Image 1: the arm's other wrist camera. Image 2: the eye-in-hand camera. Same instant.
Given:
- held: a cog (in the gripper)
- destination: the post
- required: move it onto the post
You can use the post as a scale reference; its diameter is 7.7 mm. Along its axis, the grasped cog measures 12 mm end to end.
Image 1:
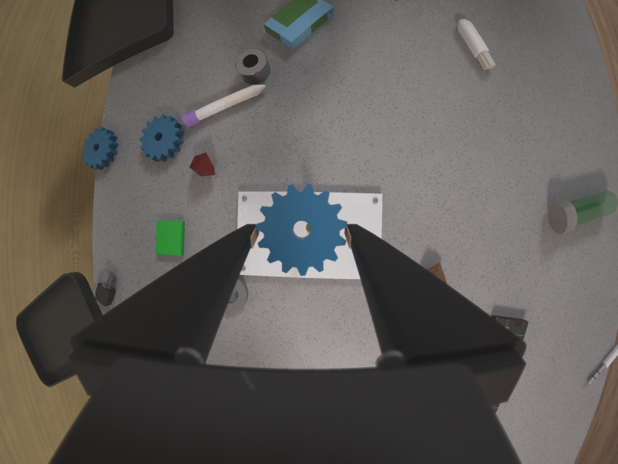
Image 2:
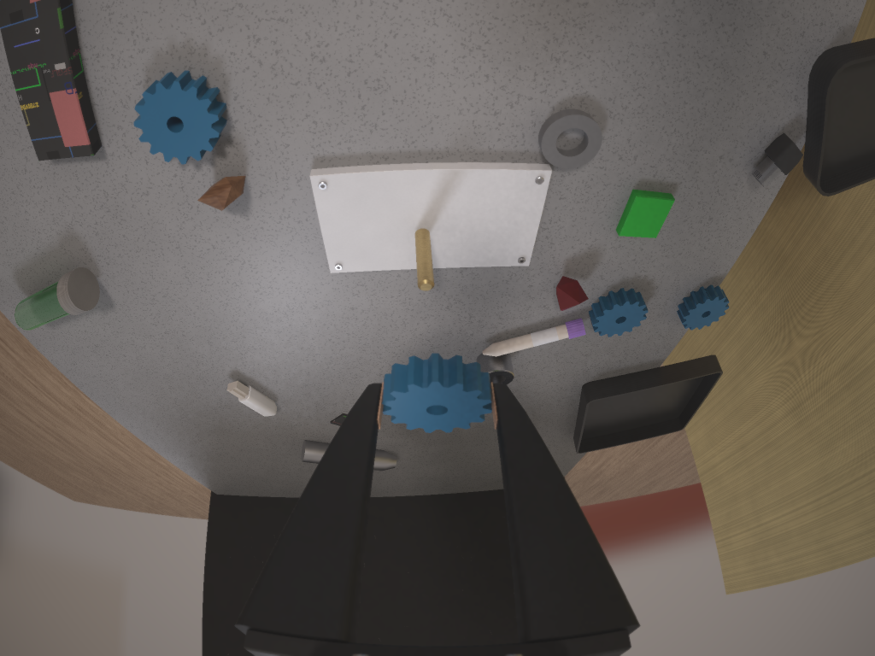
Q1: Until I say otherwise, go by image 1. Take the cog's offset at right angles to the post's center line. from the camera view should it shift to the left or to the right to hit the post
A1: to the right

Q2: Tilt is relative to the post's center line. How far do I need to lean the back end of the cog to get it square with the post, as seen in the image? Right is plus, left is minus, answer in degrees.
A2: -4.0°

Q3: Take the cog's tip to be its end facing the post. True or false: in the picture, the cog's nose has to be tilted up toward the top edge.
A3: False
